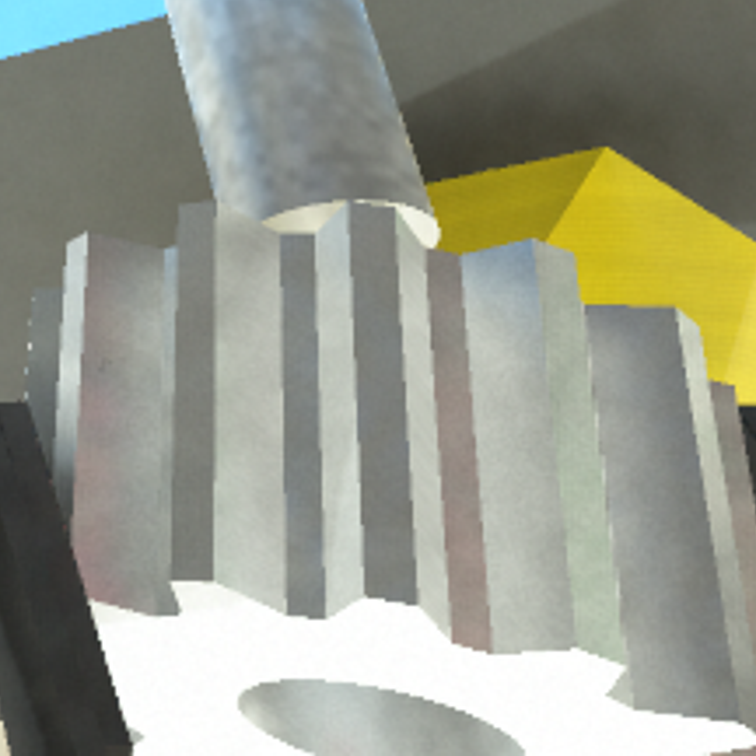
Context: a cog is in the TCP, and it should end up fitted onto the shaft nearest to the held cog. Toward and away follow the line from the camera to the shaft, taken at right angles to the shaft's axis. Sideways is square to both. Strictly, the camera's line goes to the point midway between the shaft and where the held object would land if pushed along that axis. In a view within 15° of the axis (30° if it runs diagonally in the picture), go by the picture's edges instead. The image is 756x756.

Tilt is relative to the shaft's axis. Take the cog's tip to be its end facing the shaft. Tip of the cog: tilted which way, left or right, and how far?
13° to the right
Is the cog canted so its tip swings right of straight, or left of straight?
Right
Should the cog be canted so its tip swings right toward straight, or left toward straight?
Left
